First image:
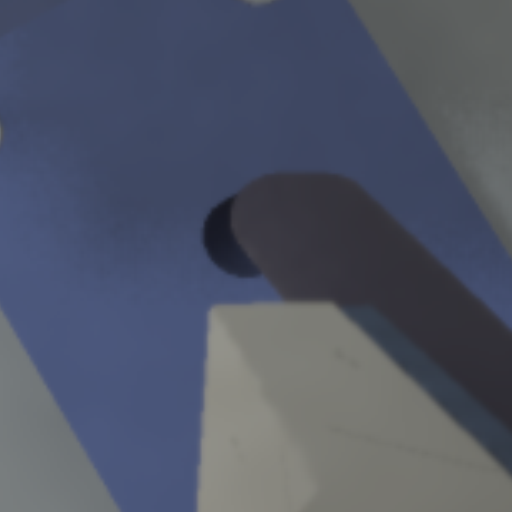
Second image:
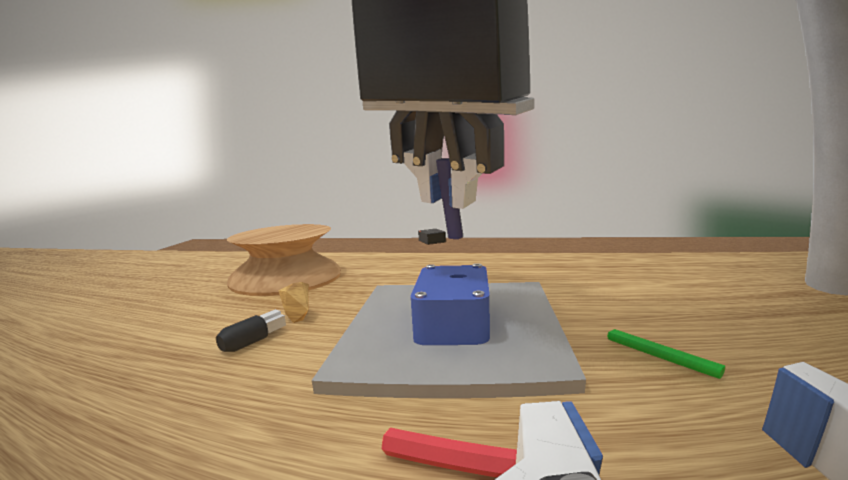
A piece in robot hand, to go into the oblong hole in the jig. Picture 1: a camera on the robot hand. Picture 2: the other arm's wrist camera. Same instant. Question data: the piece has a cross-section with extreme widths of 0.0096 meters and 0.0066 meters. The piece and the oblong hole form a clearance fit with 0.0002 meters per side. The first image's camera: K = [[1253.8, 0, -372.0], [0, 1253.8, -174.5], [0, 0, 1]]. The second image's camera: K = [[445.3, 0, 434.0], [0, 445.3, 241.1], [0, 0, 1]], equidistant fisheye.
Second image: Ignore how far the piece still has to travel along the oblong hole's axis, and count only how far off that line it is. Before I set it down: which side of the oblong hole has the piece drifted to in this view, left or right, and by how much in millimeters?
Left, 0.6 millimeters

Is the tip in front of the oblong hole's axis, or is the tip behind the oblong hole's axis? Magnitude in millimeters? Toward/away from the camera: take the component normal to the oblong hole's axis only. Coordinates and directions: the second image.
behind, 8.3 mm

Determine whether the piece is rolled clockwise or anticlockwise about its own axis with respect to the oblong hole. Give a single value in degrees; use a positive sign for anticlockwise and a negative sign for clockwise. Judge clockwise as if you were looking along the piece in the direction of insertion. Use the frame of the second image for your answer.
-29.9

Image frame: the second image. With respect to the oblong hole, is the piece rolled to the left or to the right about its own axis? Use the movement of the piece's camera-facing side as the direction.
left

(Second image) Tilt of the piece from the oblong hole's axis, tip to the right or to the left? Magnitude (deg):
right, 5.9 degrees

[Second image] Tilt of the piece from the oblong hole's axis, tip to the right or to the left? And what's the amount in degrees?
right, 5.9 degrees

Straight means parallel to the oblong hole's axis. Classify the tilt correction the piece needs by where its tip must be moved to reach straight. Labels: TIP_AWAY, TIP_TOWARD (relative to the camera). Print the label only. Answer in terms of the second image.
TIP_TOWARD
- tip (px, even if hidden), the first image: (299, 213)
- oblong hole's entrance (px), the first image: (260, 228)
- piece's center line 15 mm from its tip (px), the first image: (408, 335)
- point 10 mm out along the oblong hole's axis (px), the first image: (309, 264)
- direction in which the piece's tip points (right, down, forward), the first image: [0.10, -0.17, 0.98]
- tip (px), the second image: (455, 237)
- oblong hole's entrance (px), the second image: (458, 276)
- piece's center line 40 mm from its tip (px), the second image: (445, 169)
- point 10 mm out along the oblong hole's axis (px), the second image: (457, 259)
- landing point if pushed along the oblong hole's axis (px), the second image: (457, 272)
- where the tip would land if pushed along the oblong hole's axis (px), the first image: (198, 149)

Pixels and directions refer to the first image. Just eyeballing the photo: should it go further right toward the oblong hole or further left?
It should go further right.

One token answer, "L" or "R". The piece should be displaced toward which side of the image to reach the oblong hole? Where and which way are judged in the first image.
R
